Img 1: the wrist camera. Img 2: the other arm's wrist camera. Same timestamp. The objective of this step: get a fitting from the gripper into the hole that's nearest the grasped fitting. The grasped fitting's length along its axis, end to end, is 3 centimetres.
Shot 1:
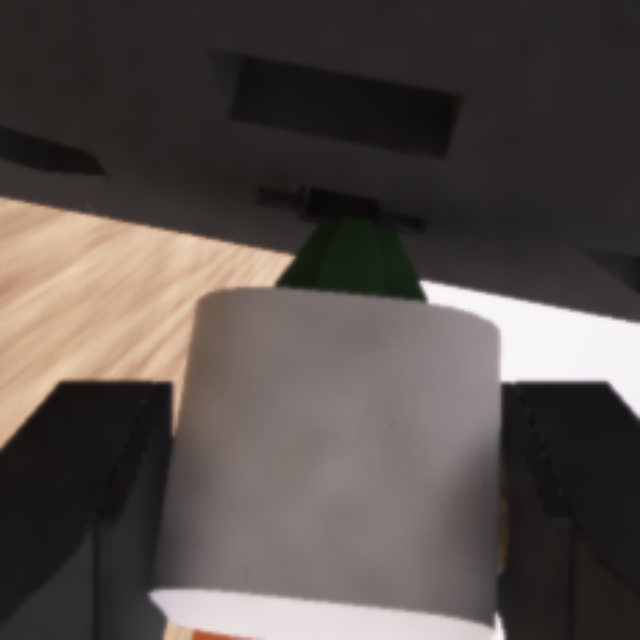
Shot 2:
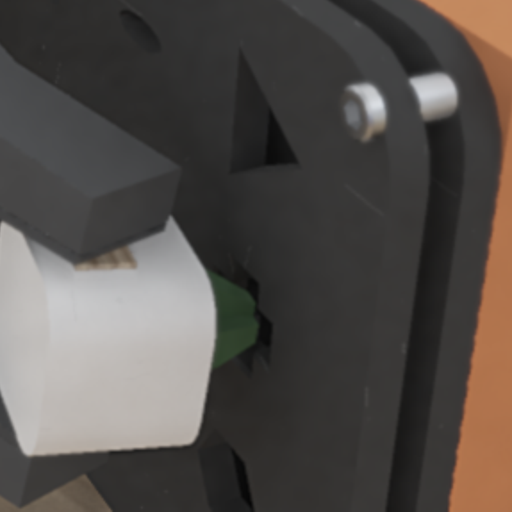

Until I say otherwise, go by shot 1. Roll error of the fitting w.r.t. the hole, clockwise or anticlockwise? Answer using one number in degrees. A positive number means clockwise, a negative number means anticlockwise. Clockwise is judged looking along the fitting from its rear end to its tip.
-1
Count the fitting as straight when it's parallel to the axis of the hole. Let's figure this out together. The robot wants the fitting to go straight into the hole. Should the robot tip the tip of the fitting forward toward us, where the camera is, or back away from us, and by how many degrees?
Forward toward us, 11 degrees.
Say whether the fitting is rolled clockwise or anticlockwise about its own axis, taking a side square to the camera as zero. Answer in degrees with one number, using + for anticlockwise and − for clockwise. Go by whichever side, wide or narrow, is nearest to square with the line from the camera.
+1
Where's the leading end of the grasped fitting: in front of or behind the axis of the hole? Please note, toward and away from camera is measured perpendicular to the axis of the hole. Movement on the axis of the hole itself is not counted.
behind
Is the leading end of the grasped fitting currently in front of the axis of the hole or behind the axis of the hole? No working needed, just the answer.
behind
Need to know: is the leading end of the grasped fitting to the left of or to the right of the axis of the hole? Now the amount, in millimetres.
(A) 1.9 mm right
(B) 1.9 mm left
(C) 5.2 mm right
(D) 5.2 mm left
A
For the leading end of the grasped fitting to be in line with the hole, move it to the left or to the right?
left
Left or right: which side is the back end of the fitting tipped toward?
Right
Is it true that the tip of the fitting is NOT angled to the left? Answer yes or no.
no
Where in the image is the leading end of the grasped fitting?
(356, 232)
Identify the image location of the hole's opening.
(337, 211)
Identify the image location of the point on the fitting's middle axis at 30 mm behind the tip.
(321, 619)
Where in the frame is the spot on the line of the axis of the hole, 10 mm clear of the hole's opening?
(314, 331)
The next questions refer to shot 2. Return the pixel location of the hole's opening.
(240, 317)
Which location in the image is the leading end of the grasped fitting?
(247, 319)
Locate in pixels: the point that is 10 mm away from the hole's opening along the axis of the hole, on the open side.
(173, 335)
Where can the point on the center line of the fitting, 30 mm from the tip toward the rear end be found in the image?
(20, 330)
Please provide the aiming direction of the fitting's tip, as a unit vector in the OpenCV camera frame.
[0.96, 0.01, 0.30]
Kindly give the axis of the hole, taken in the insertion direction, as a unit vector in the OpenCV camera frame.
[0.89, -0.16, 0.42]
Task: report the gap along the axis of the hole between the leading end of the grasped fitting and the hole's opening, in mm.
0.9 mm
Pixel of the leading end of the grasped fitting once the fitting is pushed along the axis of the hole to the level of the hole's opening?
(253, 317)
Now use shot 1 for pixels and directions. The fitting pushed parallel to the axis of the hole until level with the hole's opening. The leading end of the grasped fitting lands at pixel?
(358, 222)
